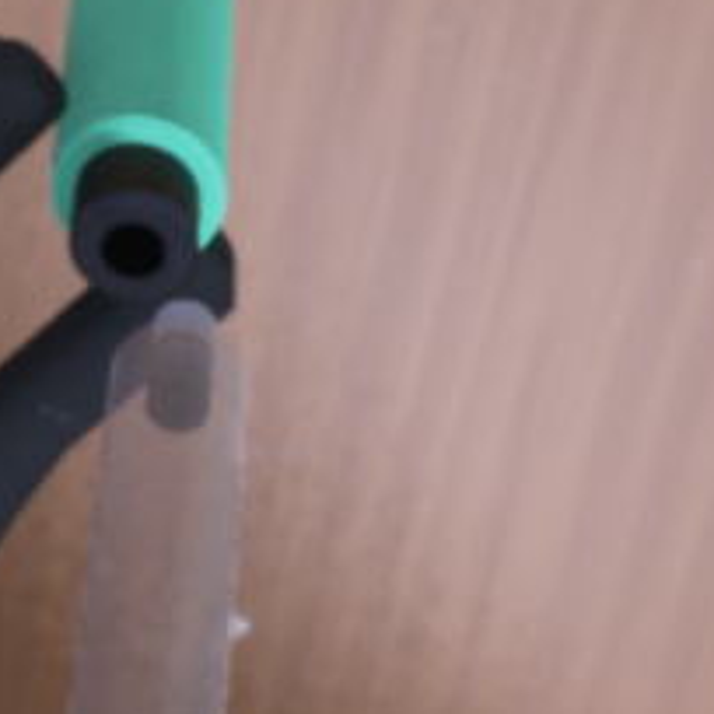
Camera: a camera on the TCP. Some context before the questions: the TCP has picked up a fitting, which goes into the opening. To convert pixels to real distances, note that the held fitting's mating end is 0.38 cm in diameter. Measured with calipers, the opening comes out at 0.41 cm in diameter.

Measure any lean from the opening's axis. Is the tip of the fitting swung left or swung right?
It's swung right.

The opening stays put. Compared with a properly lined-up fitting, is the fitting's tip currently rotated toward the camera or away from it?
The tip is rotated 4.3° toward the camera.

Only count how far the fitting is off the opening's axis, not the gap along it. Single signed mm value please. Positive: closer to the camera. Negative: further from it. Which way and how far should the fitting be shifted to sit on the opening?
1.6

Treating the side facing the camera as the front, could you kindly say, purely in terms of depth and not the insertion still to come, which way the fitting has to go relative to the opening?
Toward the front

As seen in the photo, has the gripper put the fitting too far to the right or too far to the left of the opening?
It has put it too far to the right.

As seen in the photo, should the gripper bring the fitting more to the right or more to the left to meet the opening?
It should bring it more to the left.

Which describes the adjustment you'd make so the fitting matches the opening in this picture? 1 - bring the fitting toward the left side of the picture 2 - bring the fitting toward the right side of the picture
1
